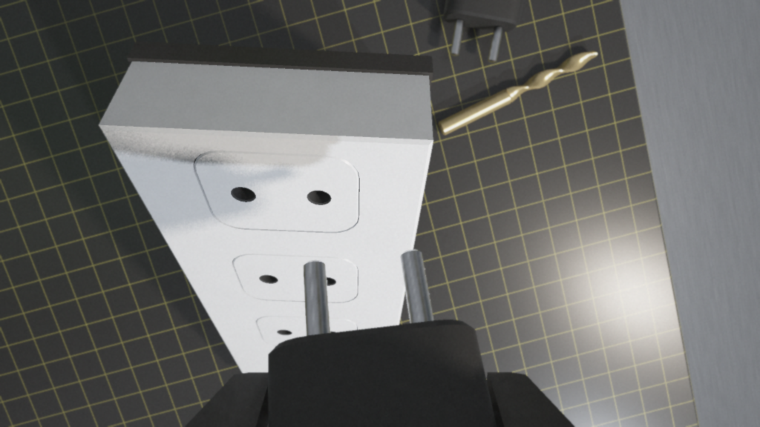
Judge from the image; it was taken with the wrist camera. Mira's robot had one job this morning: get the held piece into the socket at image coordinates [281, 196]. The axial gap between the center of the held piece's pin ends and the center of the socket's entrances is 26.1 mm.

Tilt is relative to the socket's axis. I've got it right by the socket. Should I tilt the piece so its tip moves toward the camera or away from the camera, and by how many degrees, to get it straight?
Tip away from the camera, 6°
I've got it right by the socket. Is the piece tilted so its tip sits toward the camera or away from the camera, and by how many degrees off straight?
Tip toward the camera, 6°
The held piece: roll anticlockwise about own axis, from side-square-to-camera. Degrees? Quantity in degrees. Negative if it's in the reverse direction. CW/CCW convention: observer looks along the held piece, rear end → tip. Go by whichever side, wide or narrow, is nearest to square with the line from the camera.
-1
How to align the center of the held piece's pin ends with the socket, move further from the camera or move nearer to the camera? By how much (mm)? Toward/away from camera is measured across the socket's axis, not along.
Further, 17.5 mm
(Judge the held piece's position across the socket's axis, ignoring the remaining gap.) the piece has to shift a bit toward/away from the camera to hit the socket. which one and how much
away, 17.5 mm
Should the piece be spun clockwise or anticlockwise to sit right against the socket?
clockwise
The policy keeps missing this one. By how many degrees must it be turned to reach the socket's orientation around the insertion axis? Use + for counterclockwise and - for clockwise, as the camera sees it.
-2°
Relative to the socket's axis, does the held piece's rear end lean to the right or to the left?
Right
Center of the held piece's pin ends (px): (362, 258)
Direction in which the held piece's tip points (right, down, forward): [-0.12, -0.87, 0.48]
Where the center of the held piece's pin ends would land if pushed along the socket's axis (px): (367, 159)
